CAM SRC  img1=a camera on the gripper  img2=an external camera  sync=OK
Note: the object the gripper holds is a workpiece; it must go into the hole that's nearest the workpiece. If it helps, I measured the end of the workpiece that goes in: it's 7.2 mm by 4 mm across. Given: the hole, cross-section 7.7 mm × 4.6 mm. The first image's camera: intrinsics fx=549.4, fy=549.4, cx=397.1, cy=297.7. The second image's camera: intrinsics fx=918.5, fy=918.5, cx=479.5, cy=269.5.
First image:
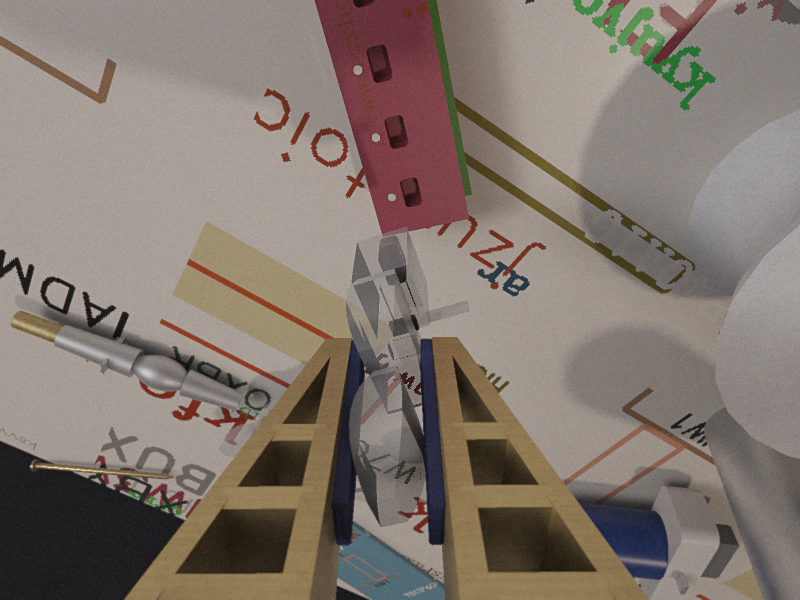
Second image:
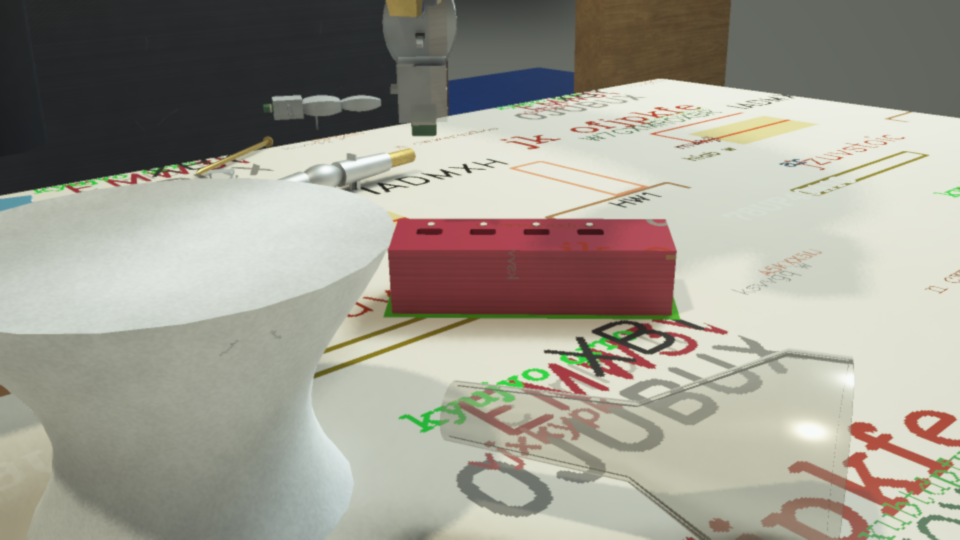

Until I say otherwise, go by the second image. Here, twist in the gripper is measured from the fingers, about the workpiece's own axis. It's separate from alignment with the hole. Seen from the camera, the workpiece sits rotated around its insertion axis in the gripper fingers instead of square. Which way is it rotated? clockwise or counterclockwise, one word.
counterclockwise

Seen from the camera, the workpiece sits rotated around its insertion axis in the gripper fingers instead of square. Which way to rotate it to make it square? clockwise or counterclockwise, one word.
clockwise

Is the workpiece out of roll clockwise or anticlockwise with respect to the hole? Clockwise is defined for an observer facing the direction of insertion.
anticlockwise

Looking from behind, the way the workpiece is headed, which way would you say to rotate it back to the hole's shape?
Clockwise.

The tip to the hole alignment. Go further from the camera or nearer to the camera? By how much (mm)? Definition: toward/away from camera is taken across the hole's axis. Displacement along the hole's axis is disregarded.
nearer, 4.1 mm

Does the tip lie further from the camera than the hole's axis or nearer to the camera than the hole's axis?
further

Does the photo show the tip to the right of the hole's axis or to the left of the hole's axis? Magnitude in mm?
left, 0.2 mm

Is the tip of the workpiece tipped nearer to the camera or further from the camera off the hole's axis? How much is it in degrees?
further, 1°

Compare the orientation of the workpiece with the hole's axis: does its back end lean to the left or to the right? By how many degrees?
0°
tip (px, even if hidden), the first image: [392, 250]
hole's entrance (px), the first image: [411, 192]
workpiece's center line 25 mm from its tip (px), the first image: [391, 316]
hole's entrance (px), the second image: [429, 231]
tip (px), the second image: [424, 134]
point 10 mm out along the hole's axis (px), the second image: [428, 199]
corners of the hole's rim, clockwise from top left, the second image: [417, 228], [443, 228], [441, 234], [415, 234]
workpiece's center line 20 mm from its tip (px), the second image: [421, 64]
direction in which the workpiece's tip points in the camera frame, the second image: [0.01, 0.89, 0.45]
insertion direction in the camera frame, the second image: [0.02, 0.90, 0.43]
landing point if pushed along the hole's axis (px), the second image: [428, 226]
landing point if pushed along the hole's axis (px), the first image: [396, 198]

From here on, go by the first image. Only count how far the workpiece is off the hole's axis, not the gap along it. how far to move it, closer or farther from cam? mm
closer, 1.7 mm

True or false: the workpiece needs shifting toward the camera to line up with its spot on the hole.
True
